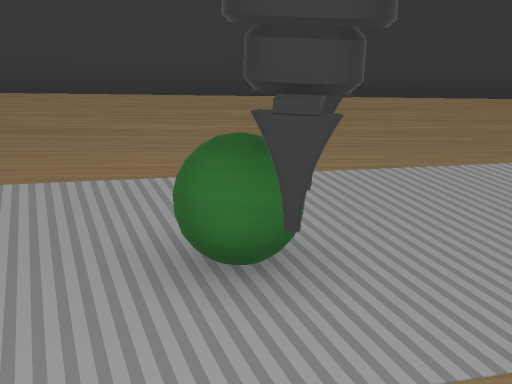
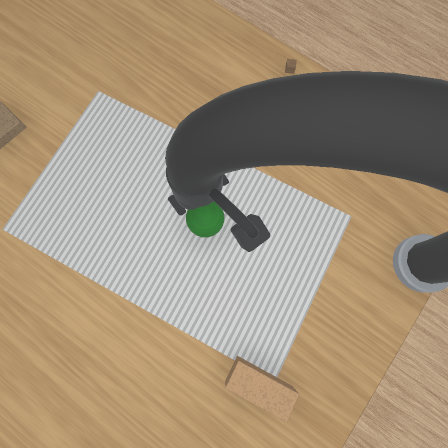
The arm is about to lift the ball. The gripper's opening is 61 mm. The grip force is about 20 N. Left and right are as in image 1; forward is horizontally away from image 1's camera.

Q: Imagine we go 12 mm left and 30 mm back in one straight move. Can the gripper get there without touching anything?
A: No
